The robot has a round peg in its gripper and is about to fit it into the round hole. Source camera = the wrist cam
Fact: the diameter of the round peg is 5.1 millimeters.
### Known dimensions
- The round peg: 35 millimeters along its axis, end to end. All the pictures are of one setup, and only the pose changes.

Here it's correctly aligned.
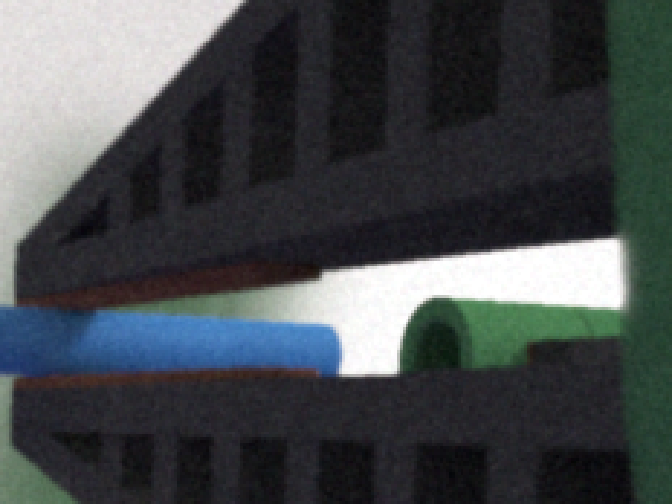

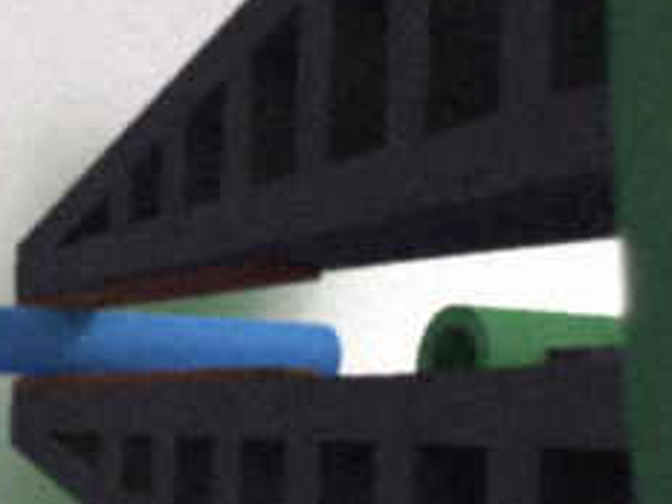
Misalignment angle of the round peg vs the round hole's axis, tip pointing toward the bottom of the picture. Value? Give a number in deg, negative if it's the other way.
-1

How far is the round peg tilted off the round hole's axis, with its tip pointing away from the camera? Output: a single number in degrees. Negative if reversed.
0
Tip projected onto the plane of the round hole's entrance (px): (448, 363)
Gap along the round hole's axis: 11.1 mm

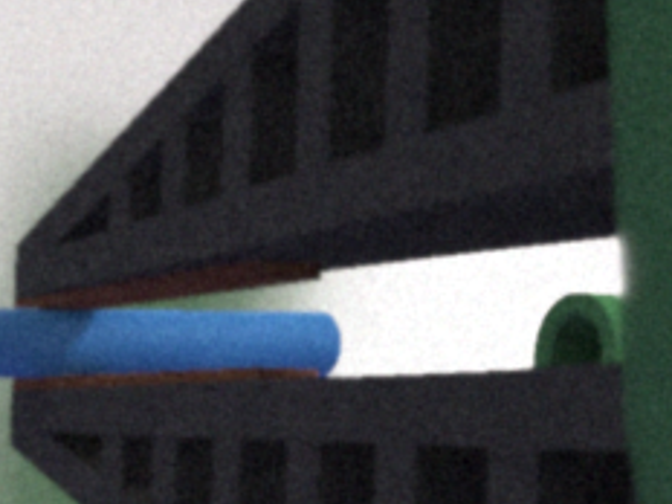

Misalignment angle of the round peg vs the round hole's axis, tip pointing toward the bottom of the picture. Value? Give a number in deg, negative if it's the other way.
-2

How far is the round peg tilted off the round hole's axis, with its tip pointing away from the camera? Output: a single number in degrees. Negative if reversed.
1
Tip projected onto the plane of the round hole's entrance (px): (571, 356)
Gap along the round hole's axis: 23.3 mm

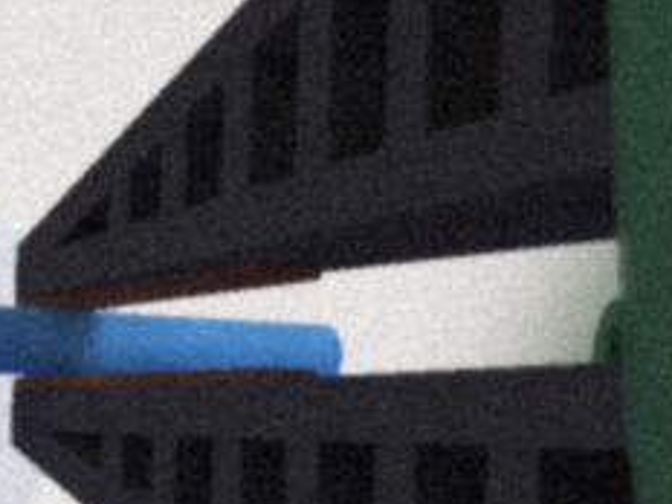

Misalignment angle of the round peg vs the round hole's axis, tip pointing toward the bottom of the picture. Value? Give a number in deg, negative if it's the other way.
0

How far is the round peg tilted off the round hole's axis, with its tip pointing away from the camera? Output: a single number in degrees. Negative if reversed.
18
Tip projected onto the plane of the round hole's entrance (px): (603, 367)
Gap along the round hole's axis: 21.9 mm

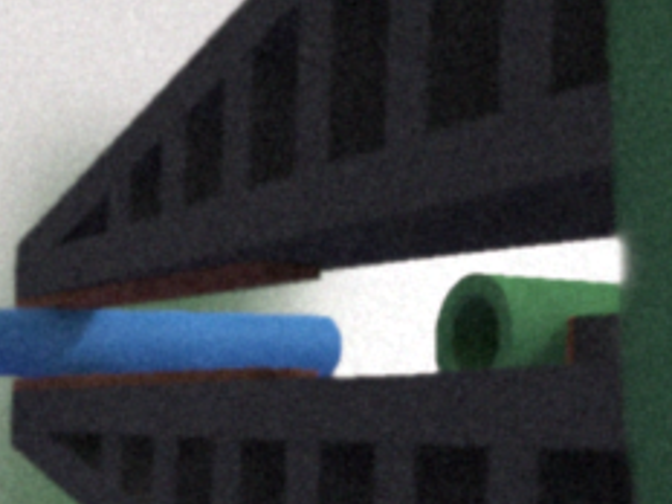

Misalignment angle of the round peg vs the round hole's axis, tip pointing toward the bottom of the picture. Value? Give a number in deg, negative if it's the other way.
-2

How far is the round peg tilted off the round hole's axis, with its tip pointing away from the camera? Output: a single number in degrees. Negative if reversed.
0
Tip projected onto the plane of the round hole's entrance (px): (453, 353)
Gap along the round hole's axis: 11.6 mm

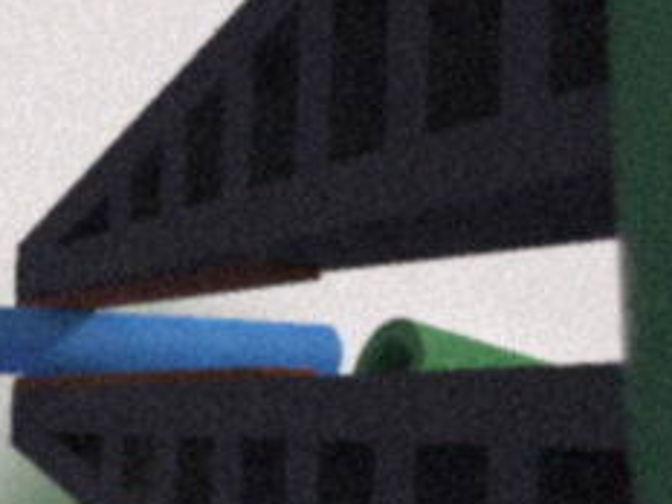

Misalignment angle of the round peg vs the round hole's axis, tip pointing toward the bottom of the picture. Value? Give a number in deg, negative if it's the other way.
-12

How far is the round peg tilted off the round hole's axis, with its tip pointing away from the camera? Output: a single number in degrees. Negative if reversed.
2
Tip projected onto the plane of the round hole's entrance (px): (409, 380)
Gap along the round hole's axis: 7.6 mm

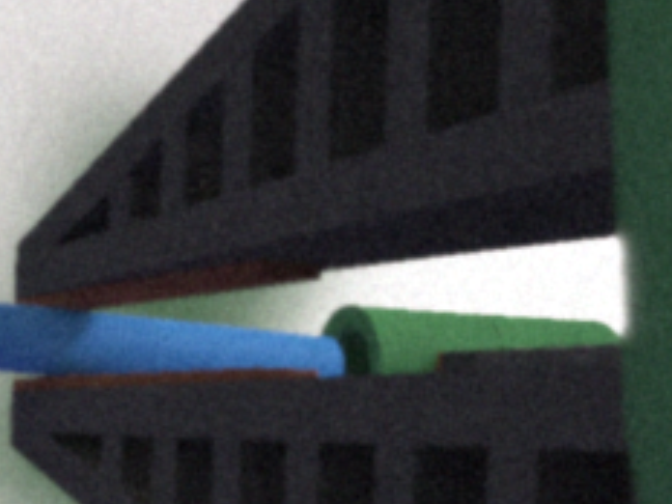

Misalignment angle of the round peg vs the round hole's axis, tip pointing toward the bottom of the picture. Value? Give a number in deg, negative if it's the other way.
3

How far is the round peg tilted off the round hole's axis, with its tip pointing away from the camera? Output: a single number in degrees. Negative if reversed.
0
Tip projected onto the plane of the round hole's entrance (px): (371, 371)
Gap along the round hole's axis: 3.9 mm

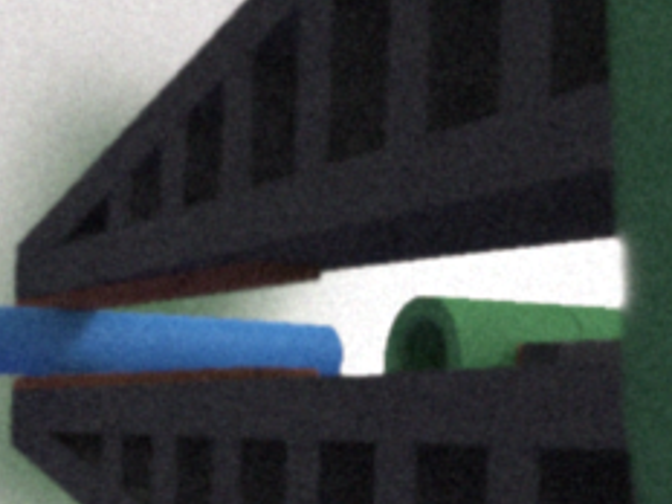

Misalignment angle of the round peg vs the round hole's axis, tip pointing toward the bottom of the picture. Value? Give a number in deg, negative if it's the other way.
0

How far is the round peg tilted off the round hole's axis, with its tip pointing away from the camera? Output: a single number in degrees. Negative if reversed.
-1
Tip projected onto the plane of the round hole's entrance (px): (398, 360)
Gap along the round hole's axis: 6.2 mm
